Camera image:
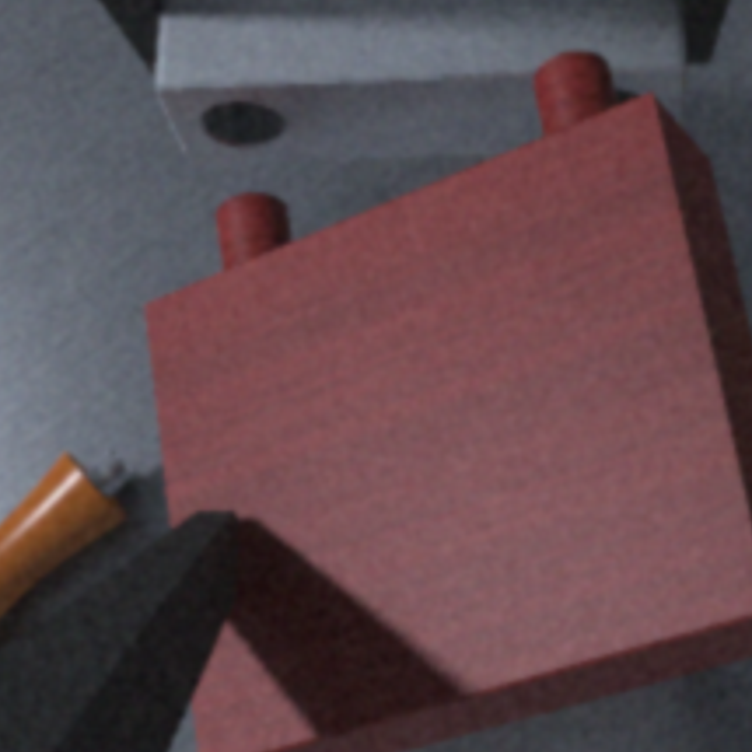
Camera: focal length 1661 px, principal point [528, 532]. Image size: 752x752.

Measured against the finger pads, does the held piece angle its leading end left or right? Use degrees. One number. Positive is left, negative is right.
10

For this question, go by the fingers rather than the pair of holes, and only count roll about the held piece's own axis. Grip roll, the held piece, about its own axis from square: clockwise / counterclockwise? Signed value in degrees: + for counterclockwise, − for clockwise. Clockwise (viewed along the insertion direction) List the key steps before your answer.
Across its leading end, its midline runs from [223, 220] to [604, 55]
Square in the fingers, that would run from [183, 177] to [622, 106]
So it's rolled about 26° counterclockwise
Answer: 26

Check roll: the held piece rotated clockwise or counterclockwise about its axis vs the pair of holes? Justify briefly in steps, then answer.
Across its leading end, its midline runs from [223, 220] to [604, 55]
Matched to the pair of holes, that would run from [185, 181] to [622, 102]
So it's rolled about 24° counterclockwise
Answer: Counterclockwise

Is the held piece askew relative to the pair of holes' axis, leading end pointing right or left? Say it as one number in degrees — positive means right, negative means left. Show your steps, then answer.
Leading end at [404, 141]
50 mm back along its center line: [479, 566]
If it were straight, that would be at [398, 573]
The difference has a component of 81.0 px right
At about 9.78 px/mm, that's 81.0 / 9.78 = 8.3 mm
Its back end leans asin(8.3 / 50) = 10° that way, so its leading end points left
Answer: -10

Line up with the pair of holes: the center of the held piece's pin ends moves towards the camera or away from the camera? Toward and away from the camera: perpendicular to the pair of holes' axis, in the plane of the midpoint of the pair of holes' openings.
Away

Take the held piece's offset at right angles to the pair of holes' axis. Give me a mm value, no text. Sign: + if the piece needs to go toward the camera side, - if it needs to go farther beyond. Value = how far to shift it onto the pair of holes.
-1.5

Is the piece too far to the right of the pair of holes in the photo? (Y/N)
N

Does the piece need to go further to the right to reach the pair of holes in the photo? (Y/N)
Y

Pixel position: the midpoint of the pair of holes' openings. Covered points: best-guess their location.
[425, 119]

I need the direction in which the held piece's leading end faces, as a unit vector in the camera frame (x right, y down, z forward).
[-0.18, -0.94, 0.29]

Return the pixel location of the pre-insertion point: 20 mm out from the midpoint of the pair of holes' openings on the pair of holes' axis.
[424, 280]

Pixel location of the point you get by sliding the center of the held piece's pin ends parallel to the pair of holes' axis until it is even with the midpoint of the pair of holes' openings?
[404, 111]
